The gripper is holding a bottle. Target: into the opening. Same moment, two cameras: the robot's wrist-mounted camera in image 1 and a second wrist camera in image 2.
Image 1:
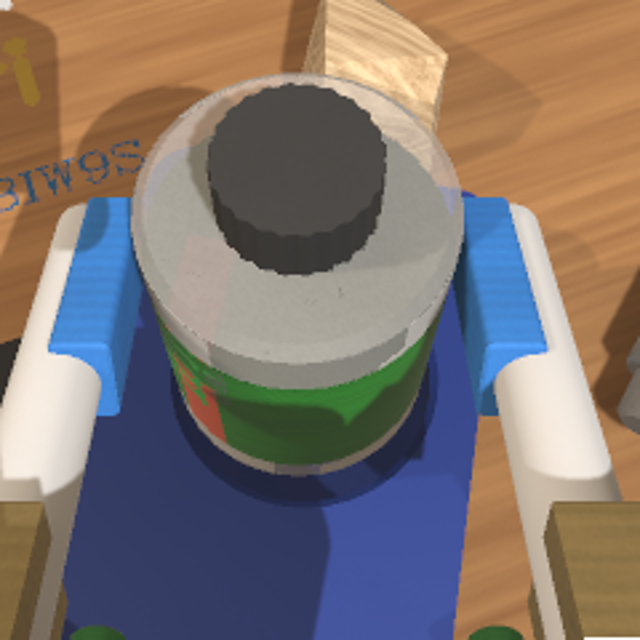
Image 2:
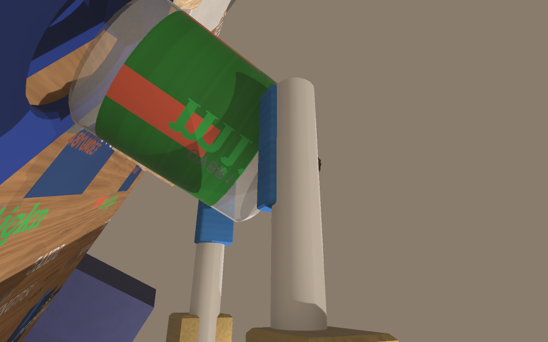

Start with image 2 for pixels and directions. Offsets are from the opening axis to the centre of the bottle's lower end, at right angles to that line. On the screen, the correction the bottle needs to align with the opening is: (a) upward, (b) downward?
(b) downward
